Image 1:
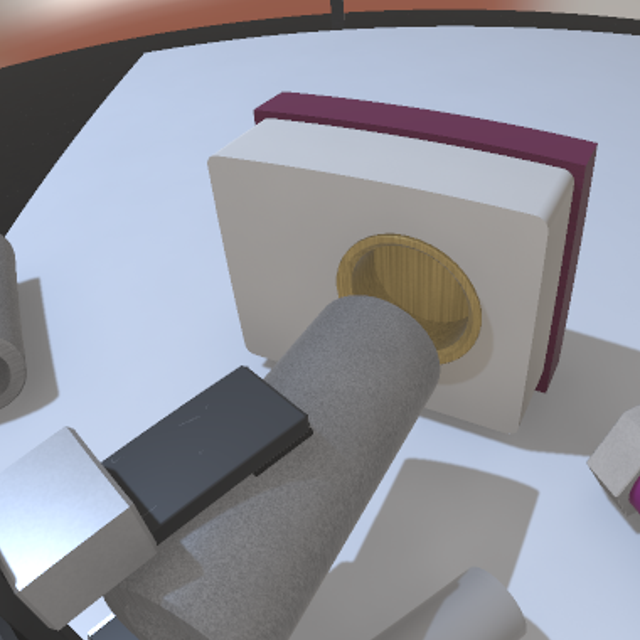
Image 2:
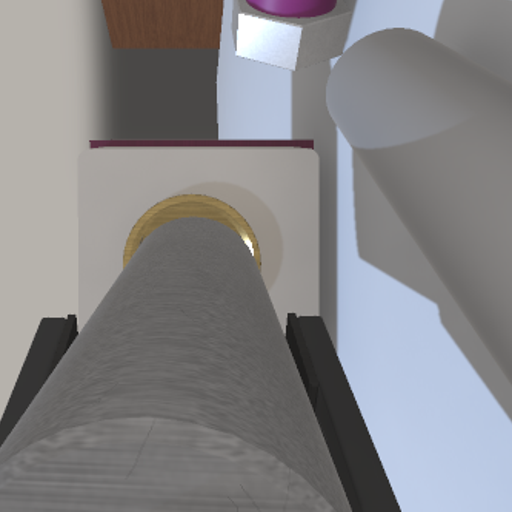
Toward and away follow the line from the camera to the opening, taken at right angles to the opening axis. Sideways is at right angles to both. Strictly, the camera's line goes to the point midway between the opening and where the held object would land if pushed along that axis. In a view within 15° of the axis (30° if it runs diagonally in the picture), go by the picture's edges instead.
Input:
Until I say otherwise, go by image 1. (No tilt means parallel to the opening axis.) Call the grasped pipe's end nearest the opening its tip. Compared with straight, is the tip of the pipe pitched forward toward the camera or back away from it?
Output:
The tip is pitched back away from the camera.
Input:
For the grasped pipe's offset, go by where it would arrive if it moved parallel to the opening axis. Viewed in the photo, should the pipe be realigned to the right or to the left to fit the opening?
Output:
Left
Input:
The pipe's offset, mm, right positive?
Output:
1 mm
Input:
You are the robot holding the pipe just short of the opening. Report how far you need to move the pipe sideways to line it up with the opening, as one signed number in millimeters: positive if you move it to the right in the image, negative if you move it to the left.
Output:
-1 mm
